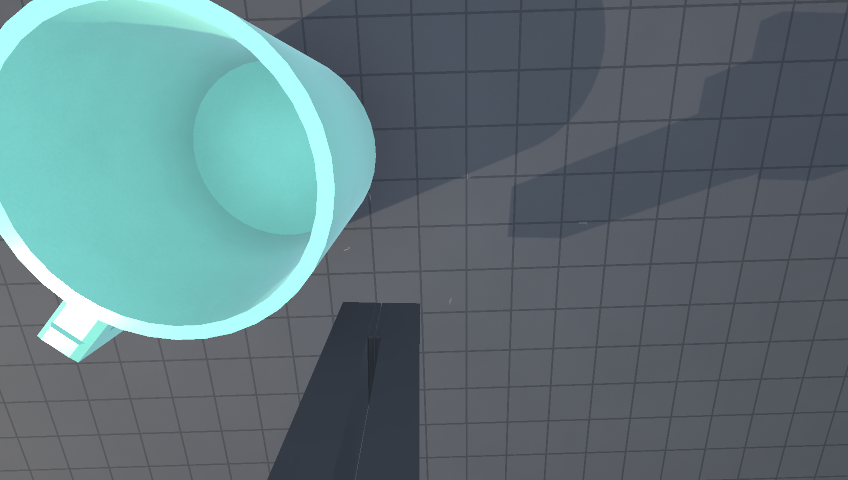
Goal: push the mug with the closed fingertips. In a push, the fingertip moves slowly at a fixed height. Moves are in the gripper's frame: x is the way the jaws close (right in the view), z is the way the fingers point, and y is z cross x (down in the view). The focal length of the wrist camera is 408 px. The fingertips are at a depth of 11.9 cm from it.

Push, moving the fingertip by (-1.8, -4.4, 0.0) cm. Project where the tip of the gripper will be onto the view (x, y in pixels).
(309, 179)

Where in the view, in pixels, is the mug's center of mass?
(235, 174)

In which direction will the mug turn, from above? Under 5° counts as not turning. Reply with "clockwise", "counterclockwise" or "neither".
counterclockwise

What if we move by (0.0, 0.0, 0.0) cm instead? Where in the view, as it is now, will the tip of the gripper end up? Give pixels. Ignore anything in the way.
(383, 333)

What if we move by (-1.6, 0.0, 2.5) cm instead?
(343, 296)
